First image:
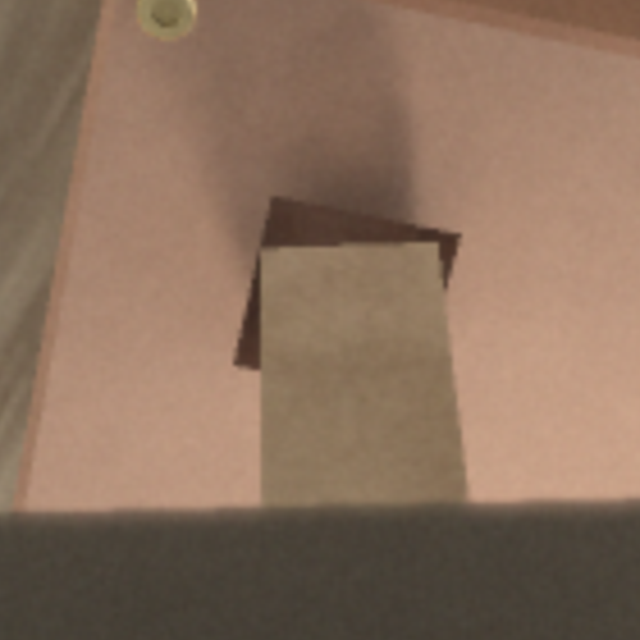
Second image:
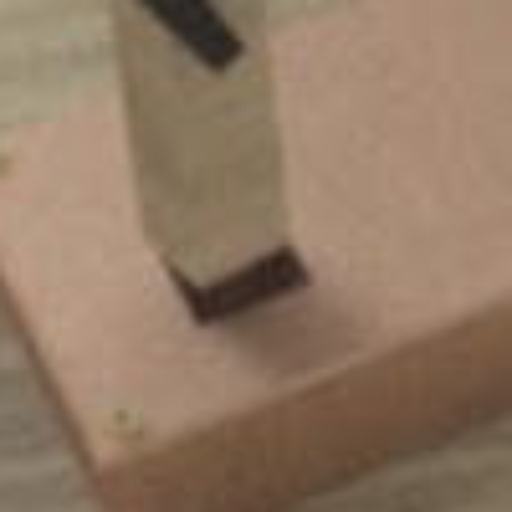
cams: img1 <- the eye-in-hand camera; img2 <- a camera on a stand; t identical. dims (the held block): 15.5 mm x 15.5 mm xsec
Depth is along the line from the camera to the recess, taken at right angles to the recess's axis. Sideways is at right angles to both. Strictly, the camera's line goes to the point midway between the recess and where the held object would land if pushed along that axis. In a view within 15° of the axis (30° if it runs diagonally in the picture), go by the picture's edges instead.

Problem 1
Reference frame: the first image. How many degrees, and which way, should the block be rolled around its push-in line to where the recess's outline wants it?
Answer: 14.4° clockwise.

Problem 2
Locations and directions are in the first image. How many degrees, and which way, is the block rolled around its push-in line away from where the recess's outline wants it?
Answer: 14.4° counterclockwise.

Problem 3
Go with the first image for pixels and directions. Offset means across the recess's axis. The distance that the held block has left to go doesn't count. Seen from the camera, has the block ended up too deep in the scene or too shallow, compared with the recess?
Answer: Too shallow

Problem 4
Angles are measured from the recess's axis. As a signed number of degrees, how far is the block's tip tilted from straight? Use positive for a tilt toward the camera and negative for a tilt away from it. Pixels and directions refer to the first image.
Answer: +6.1°

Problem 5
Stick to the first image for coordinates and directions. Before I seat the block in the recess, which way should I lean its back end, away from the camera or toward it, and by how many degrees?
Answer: Toward the camera, by 6.1 degrees.
